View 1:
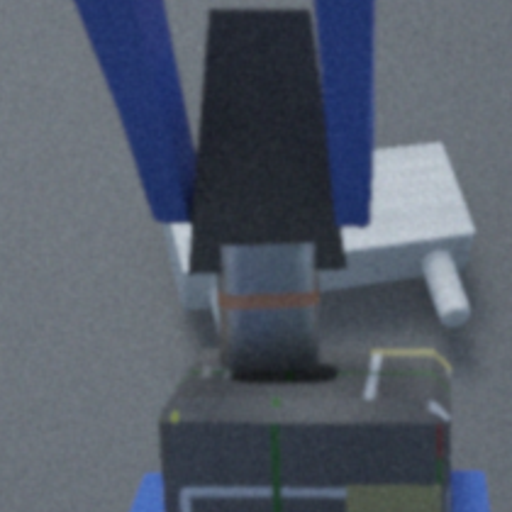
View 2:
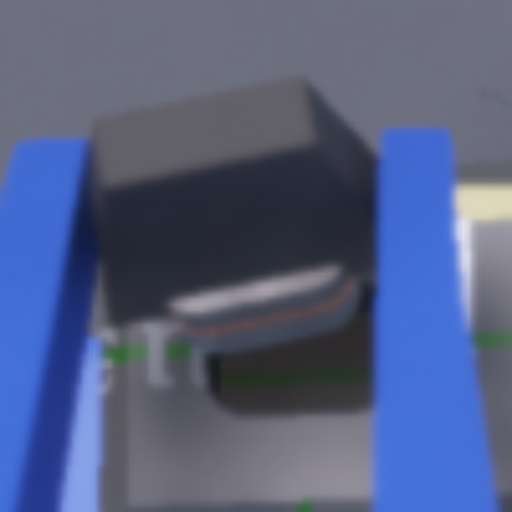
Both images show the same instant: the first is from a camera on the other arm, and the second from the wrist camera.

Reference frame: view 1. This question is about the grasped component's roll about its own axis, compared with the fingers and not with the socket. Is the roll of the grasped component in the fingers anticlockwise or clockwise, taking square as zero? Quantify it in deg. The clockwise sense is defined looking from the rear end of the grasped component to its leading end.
10 deg anticlockwise

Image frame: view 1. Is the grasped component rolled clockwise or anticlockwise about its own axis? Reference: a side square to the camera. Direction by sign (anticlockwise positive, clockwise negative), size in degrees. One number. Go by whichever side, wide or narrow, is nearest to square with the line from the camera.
3

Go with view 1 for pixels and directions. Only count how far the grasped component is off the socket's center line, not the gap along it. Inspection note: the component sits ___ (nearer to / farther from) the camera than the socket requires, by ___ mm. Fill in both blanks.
Farther from, 3.9 mm

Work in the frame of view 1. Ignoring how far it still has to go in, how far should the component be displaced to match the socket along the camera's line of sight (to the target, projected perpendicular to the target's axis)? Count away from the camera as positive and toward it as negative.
-3.9 mm

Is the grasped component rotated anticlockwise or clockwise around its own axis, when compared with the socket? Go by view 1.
anticlockwise
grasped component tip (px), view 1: (270, 361)
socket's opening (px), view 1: (285, 372)
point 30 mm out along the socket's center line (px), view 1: (276, 83)
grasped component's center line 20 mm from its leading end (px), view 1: (264, 176)
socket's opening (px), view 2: (301, 347)
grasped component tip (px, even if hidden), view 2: (265, 285)
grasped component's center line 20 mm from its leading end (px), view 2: (235, 209)
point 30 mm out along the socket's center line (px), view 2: (259, 237)
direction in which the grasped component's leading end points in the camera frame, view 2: [-0.01, 0.31, 0.95]
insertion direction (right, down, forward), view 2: [-0.01, 0.31, 0.95]
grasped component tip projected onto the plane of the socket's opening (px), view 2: (266, 285)
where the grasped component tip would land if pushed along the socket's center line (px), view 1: (270, 362)
